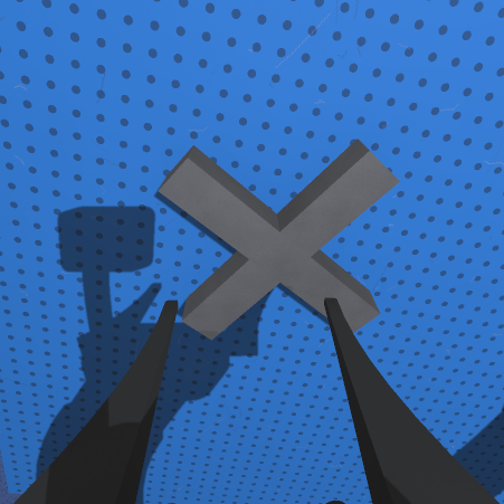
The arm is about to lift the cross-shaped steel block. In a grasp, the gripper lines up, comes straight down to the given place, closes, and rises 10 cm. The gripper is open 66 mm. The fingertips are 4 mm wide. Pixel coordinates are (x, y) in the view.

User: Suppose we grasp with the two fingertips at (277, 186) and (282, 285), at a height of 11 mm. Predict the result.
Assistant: It's held firmly, and lifts cleanly.
